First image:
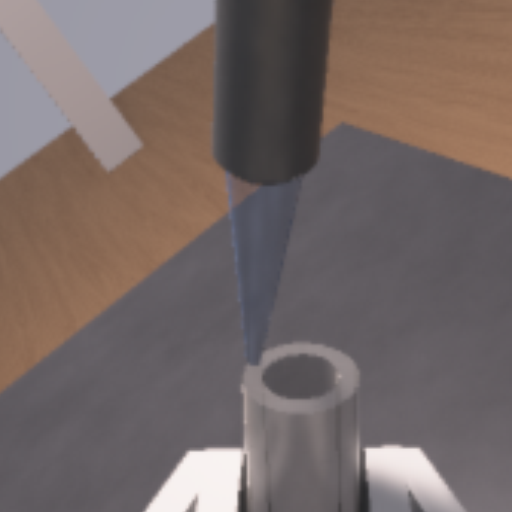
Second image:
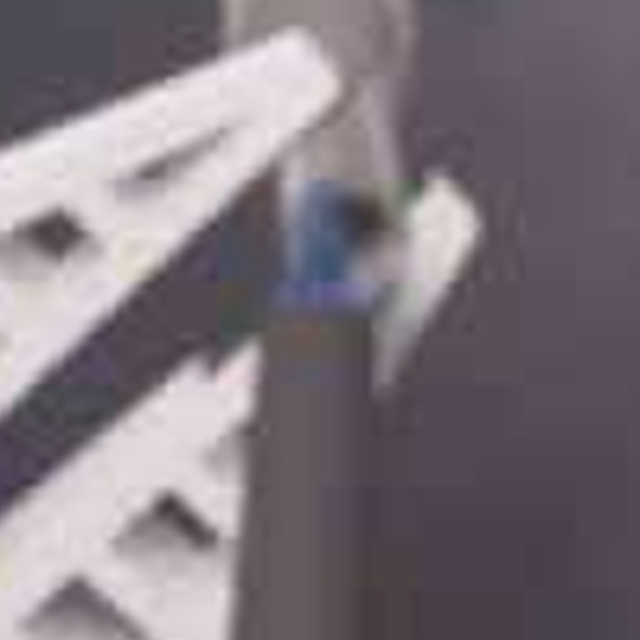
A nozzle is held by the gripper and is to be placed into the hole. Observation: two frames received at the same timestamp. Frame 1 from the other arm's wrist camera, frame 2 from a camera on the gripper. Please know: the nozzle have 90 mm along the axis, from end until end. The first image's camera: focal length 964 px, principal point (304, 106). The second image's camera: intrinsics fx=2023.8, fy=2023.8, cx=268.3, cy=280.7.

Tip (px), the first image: (253, 360)
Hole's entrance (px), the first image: (300, 376)
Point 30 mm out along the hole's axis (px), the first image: (291, 22)
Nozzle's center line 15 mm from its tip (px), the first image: (262, 214)
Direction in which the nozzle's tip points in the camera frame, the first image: [-0.07, 0.87, 0.49]
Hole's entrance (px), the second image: (347, 232)
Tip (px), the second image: (324, 188)
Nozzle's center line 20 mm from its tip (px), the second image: (315, 340)
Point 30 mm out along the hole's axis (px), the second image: (372, 403)
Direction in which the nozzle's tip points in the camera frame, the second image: [0.05, -0.53, 0.85]
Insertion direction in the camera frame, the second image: [-0.01, -0.37, 0.93]
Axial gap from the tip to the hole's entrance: 0.7 mm
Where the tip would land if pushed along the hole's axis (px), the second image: (324, 185)
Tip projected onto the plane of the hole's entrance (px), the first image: (254, 368)
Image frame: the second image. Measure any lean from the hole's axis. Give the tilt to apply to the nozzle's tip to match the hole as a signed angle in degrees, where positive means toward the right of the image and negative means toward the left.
-5°
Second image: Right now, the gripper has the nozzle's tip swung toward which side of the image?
Right
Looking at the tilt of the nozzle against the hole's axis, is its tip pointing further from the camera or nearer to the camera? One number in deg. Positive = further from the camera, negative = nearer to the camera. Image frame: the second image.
-10
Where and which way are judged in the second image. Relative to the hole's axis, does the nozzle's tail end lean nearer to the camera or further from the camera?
Further
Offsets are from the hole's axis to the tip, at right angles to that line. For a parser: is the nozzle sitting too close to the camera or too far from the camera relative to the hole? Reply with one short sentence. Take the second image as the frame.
It is too close to the camera.
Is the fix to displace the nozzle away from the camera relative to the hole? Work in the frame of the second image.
Yes
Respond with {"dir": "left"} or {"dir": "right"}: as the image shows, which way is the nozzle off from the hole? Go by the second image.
{"dir": "left"}
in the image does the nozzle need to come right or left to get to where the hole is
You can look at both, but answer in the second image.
right
